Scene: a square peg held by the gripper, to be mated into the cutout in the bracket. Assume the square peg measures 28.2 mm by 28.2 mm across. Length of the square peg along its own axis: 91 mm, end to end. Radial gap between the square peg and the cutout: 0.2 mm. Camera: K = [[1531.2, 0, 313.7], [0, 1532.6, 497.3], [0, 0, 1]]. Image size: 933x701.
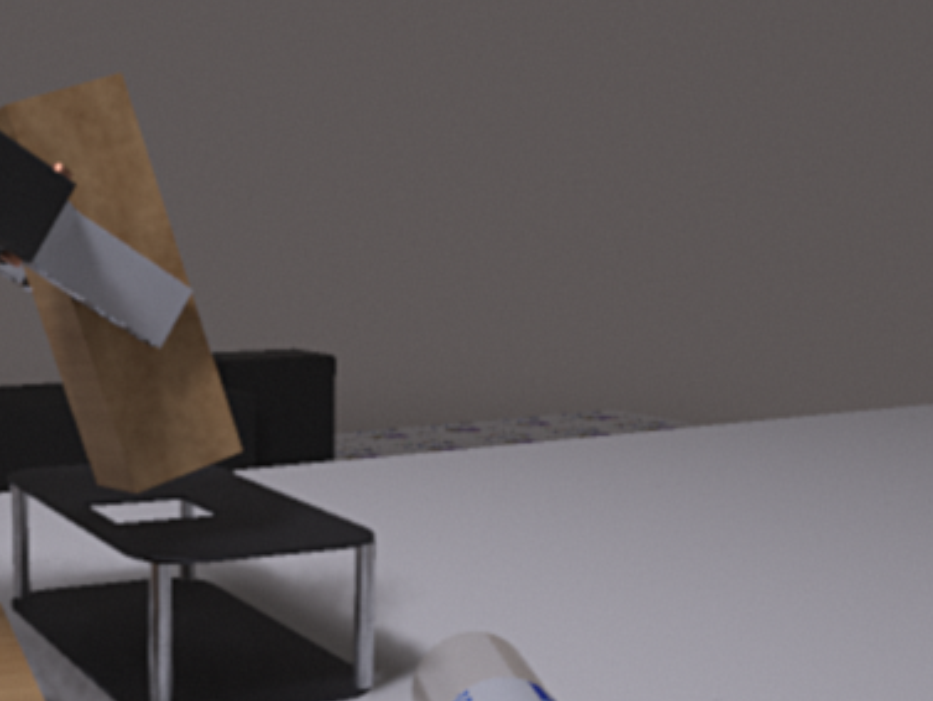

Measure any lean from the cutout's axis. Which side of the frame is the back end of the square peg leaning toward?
Left

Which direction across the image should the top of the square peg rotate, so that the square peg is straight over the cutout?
Right

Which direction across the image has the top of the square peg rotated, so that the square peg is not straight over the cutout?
Left

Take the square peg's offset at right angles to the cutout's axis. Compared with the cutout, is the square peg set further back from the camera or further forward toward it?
Further forward

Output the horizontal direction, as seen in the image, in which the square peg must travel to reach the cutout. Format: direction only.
left
